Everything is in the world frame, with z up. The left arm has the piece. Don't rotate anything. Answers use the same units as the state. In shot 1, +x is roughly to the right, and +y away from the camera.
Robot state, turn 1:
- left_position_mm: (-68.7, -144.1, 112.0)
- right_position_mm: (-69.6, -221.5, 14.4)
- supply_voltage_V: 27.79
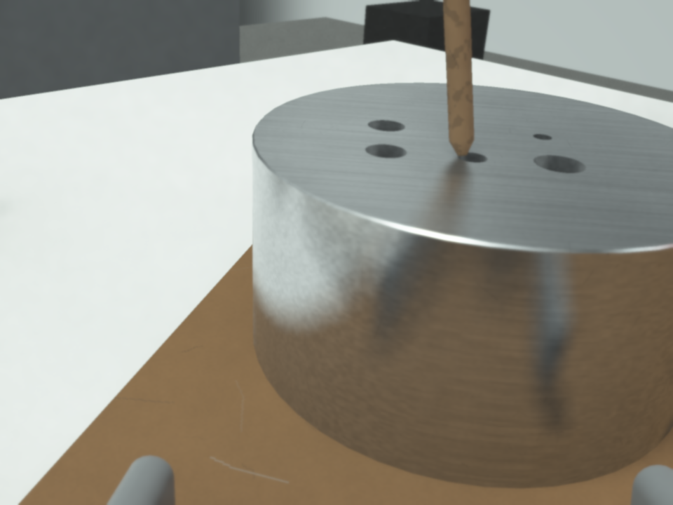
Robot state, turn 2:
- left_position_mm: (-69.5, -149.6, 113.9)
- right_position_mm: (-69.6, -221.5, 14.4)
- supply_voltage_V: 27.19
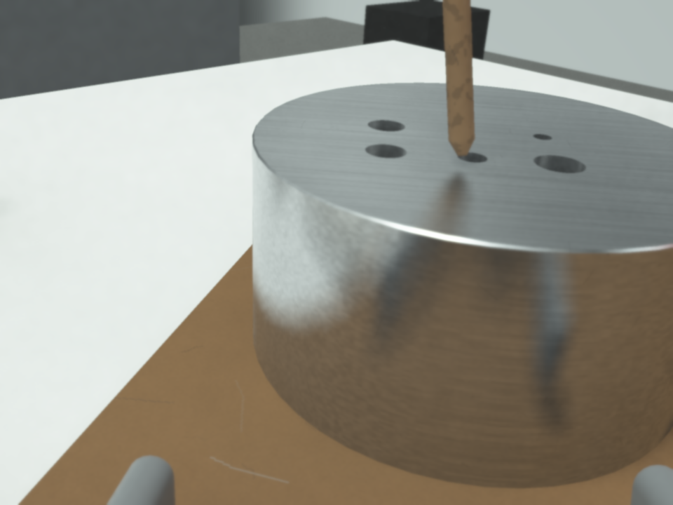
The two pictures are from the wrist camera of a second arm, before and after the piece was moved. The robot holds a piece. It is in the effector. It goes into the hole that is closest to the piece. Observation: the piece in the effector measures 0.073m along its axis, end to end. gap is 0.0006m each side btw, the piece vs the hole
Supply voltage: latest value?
27.19 V
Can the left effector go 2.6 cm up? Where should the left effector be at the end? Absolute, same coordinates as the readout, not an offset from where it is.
(-69.5, -149.6, 139.9)
